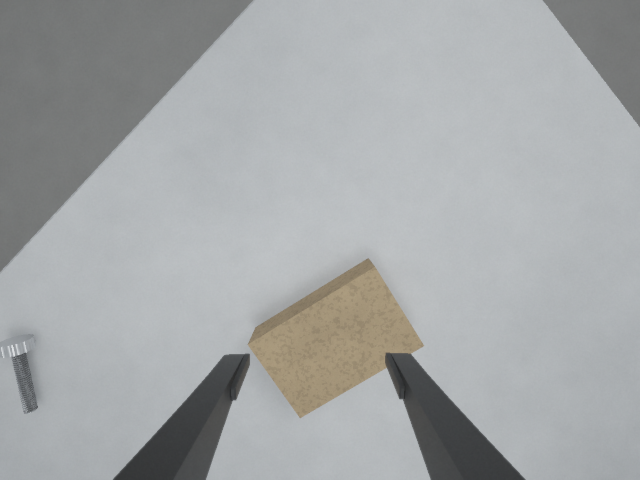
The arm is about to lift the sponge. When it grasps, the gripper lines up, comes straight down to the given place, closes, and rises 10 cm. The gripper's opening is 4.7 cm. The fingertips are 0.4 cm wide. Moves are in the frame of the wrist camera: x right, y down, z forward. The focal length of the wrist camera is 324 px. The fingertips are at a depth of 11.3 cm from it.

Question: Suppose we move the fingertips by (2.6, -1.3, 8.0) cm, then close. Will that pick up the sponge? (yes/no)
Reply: no

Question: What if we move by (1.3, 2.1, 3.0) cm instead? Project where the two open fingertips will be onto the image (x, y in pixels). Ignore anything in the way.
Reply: (294, 381) and (400, 380)

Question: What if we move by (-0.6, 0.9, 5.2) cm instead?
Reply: (260, 338) and (352, 337)

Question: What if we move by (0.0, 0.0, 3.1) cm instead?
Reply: (265, 333) and (371, 332)

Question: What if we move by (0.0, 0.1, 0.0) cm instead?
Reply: (250, 362) and (384, 361)

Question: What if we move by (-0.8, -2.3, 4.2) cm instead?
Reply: (253, 277) and (351, 277)

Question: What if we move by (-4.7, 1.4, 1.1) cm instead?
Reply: (131, 385) and (255, 384)

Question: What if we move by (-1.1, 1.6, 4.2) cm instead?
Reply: (246, 360) and (344, 359)

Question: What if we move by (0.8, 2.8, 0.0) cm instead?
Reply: (274, 439) and (409, 438)
